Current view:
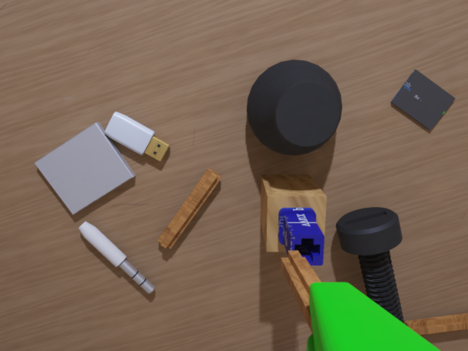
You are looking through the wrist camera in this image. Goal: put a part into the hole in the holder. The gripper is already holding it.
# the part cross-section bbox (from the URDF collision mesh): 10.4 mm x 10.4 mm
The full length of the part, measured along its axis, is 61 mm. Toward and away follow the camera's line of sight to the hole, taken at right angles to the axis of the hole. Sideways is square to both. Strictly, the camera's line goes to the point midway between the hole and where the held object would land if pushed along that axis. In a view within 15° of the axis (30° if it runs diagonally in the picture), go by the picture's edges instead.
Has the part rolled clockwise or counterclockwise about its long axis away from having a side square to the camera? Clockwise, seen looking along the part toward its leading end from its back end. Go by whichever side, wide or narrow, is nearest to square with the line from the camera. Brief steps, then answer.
Across its leading end, its midline runs from [281, 261] to [302, 261]
Square to the camera, that would run from [283, 266] to [301, 256]
So it's rolled about 29° clockwise
Answer: clockwise

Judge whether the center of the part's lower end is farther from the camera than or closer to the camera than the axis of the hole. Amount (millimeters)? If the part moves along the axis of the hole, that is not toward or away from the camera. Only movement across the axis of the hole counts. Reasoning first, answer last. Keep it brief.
Leading end at [292, 261], hole at [307, 250]
Gap along the axis ≈ 13.3 mm
Pushed straight in, it lands at [288, 248]
Its miss has a component of 7.7 px closer to the camera
Scale that way ≈ 2.02 px/mm
Offset = 7.7 / 2.02 = 3.8 mm
Answer: closer, 3.8 mm

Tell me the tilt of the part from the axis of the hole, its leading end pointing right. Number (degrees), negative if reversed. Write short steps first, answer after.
Leading end at [292, 261]
20 mm back along its center line: [304, 282]
If it were straight, that would be at [299, 284]
The difference has a component of 4.9 px right
At about 2.65 px/mm, that's 4.9 / 2.65 = 1.8 mm
Its back end leans asin(1.8 / 20) = 5° that way, so its leading end points left
Answer: -5
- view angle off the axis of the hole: 26°
